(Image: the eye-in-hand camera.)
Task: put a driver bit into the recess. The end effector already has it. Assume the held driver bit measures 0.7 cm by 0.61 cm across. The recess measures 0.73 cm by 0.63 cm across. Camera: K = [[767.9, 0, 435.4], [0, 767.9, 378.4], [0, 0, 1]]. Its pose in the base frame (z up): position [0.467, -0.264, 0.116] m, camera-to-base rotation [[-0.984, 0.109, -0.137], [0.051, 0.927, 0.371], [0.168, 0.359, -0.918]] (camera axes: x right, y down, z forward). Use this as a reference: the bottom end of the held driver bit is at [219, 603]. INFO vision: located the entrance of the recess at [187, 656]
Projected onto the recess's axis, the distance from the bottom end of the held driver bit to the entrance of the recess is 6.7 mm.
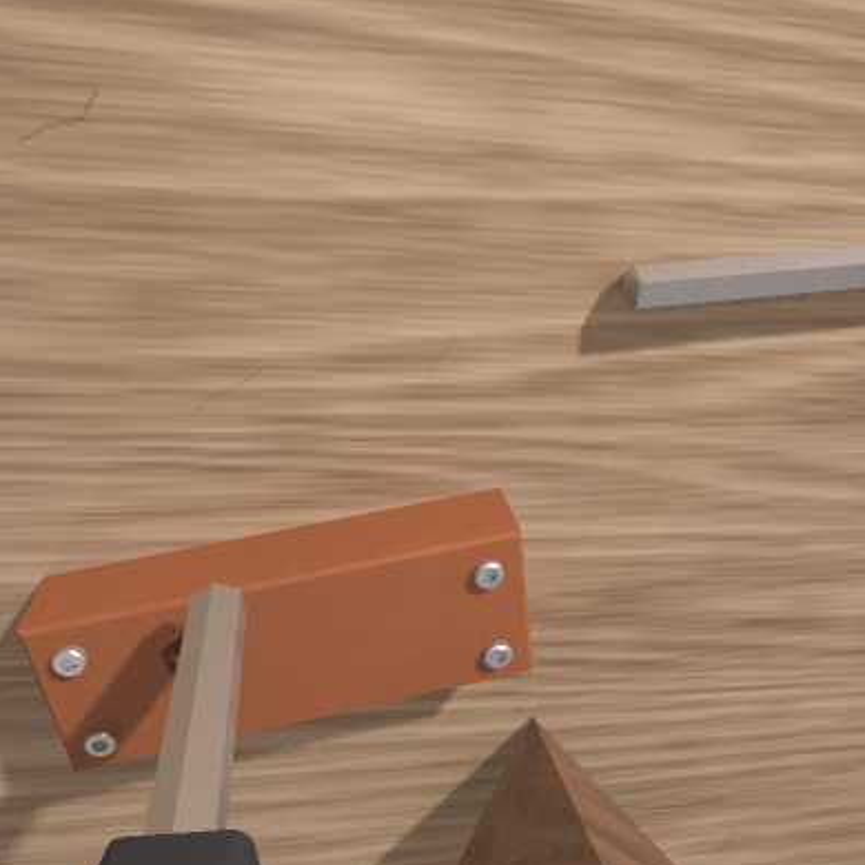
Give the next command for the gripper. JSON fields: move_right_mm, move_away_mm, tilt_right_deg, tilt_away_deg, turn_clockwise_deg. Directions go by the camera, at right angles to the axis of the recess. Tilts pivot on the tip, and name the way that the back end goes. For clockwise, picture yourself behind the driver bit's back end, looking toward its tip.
{"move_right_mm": -2.8, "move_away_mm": 14.3, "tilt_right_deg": 0, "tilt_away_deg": 0, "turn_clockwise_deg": -1}
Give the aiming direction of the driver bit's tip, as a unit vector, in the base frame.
[0.00, 0.00, -1.00]
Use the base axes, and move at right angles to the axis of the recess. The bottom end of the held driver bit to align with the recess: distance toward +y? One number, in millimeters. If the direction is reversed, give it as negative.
12.9
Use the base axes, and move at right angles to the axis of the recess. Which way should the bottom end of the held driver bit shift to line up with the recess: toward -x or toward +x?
+x
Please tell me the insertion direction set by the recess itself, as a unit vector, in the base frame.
[0.00, 0.00, -1.00]
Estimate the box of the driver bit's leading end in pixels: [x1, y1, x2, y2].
[196, 584, 242, 622]
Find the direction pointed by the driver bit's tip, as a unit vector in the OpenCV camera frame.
[-0.17, -0.36, 0.92]
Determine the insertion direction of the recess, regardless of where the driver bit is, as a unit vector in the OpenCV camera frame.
[-0.17, -0.36, 0.92]
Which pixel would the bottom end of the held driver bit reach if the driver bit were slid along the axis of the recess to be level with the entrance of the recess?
[223, 571]
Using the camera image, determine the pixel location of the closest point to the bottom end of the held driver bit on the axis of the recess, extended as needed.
[181, 692]
